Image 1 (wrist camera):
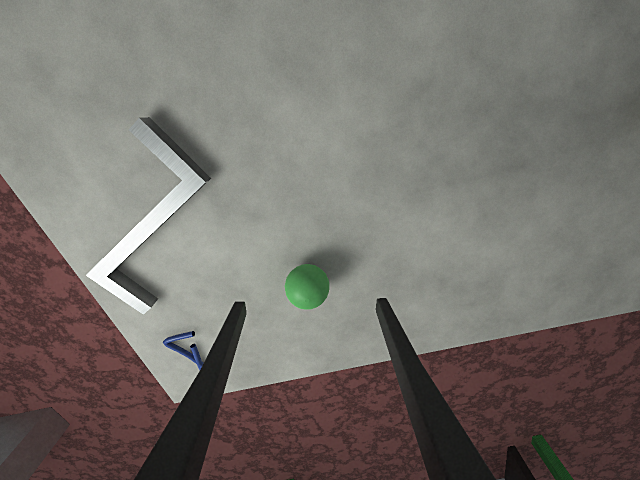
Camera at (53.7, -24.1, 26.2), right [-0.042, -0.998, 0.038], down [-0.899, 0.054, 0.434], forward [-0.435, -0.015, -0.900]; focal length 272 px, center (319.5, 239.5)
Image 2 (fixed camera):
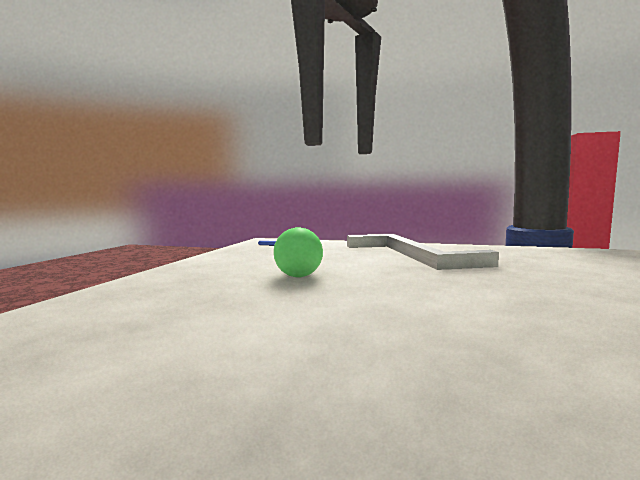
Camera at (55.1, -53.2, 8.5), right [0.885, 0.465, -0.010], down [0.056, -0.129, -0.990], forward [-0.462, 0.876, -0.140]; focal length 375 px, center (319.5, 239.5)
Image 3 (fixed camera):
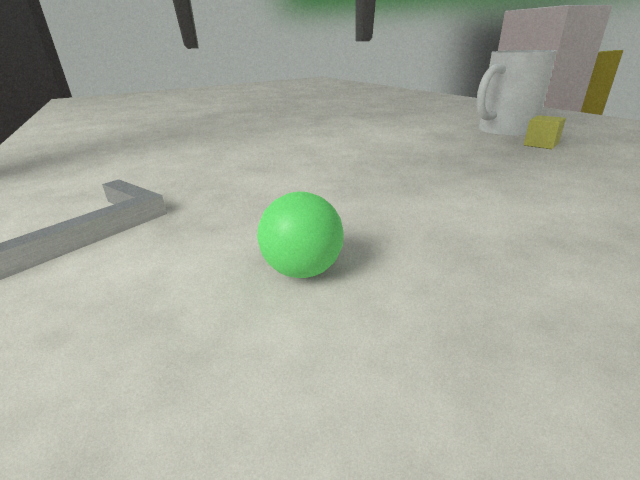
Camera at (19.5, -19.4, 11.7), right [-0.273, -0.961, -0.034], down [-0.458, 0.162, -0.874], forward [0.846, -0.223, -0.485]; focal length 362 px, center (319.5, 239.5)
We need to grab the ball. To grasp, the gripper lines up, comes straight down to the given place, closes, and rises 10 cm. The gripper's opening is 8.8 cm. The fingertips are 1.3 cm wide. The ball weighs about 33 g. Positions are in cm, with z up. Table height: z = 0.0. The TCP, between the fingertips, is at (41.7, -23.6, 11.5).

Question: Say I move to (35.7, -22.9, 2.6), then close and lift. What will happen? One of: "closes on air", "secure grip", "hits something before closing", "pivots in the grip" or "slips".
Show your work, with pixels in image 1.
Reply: Open fingertips: (266, 297) and (348, 295)
Their height above the table: 2.6 cm
Way in: clear.
The fingers overlap it by 2.1 cm from their tips.
Width at the pads: 4.4 cm
Once gripped, the pads press on it about 20° from head-on.
Weight: about 33 g
Center of mass: (307, 286), 1.1 cm horizontally from the middle of where it's gripped
The pads can hold that.
Answer: secure grip

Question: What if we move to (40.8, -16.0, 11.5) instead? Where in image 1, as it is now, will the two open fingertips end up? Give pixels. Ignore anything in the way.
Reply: (136, 324) and (266, 321)

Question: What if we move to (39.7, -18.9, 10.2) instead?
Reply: (191, 320) and (310, 317)
